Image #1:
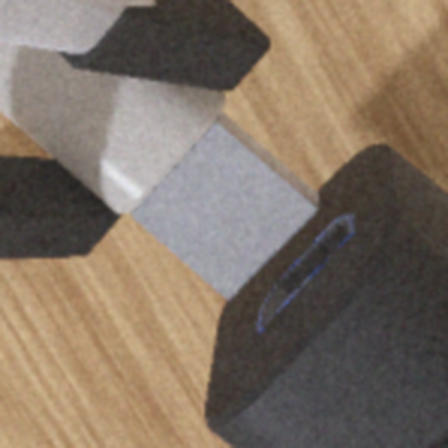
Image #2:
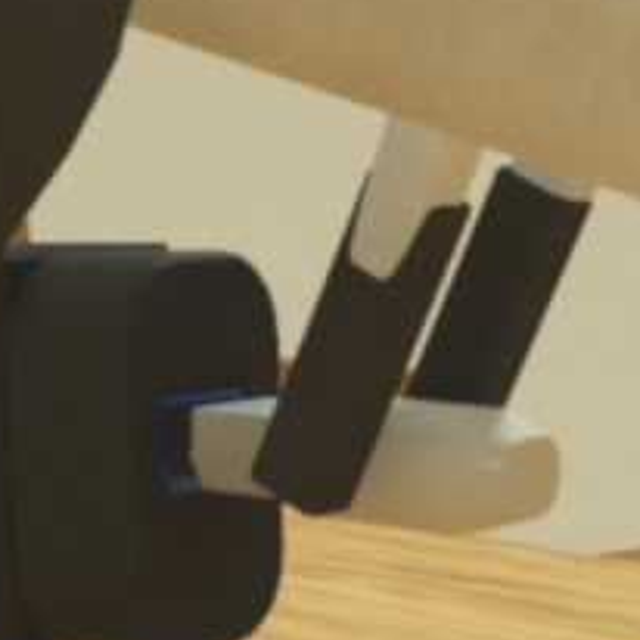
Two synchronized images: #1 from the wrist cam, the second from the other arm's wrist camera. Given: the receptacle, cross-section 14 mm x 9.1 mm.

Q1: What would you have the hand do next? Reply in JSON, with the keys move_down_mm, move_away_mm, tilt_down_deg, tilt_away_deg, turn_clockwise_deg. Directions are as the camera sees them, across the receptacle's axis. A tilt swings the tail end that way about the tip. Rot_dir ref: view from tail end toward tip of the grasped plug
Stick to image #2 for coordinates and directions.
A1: {"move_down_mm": 0.0, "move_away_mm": 0.0, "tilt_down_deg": -3, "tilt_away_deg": 1, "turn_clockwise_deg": 0}
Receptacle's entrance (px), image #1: [305, 267]
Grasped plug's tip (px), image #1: [275, 243]
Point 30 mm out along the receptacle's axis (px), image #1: [85, 89]
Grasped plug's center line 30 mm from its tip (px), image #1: [61, 58]
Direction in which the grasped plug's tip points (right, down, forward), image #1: [0.75, 0.66, -0.05]
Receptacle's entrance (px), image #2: [199, 441]
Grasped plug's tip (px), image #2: [229, 443]
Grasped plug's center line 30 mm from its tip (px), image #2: [461, 470]
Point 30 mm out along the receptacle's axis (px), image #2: [431, 453]
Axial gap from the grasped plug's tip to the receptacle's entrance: 4.0 mm
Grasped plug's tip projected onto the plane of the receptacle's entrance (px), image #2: [199, 441]
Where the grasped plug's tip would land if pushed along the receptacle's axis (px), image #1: [305, 267]

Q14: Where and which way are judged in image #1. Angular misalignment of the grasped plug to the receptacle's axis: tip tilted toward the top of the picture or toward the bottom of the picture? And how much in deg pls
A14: Down, 2°

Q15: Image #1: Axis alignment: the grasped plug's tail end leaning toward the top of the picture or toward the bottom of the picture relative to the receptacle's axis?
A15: Up

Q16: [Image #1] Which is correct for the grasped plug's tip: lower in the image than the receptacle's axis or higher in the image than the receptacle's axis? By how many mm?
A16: 0.0 mm

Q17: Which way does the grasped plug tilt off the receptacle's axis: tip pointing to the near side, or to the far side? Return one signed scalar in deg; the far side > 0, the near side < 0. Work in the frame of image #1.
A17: -2
